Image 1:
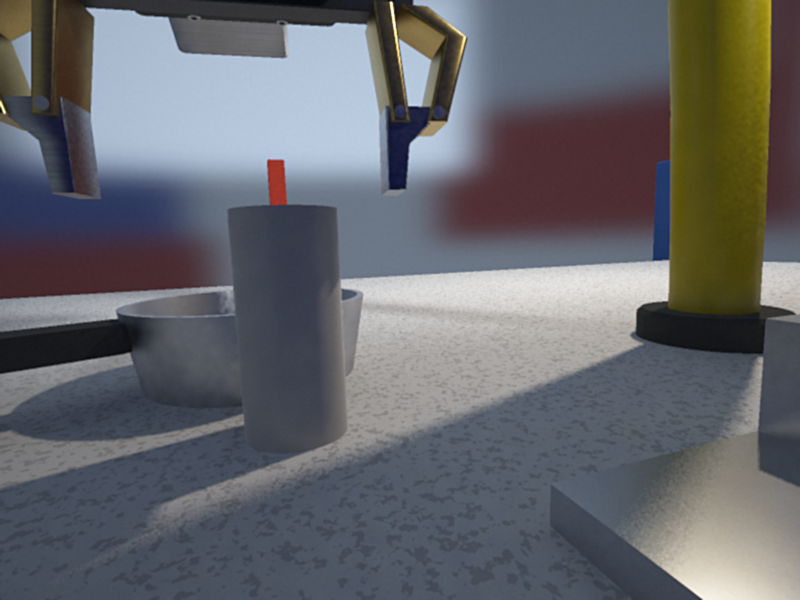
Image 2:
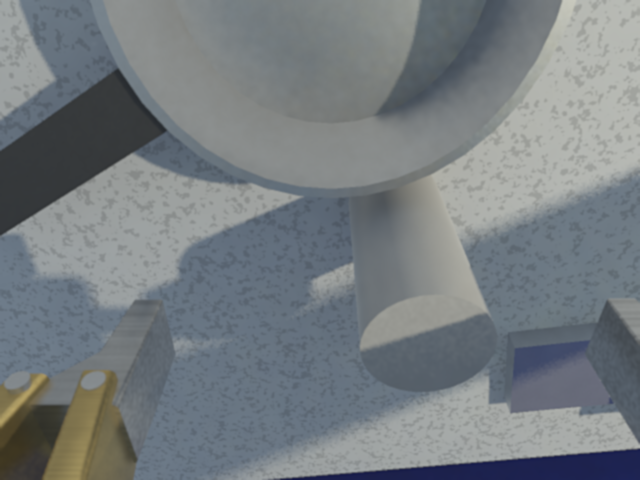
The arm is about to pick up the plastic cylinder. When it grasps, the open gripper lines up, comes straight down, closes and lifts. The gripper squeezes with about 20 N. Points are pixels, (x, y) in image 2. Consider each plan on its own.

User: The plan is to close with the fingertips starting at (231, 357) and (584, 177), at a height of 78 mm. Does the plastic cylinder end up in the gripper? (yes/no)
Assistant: no

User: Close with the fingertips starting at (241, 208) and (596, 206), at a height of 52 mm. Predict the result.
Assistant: A finger catches its edge, and pushes it aside.

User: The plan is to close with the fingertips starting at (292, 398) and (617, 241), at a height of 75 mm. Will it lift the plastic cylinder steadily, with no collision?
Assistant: Yes

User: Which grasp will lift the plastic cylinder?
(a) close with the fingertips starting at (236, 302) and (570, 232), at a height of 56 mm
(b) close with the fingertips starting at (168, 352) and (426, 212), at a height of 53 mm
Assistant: (a)

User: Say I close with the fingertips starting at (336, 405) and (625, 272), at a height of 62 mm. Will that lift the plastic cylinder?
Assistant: No

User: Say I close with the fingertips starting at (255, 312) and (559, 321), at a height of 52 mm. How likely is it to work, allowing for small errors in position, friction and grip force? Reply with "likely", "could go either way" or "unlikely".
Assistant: could go either way
